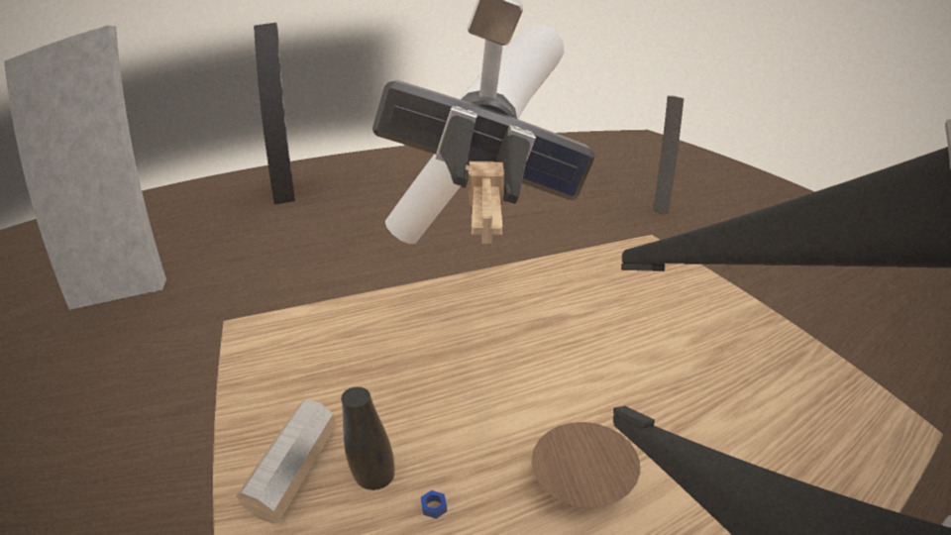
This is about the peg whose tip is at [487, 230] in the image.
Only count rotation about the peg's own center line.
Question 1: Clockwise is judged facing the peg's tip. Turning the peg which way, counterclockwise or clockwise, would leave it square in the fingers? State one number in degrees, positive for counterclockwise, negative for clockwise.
-18.8

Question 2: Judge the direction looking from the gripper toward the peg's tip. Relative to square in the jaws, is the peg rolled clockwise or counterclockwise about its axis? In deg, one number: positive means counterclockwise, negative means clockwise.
-18.8
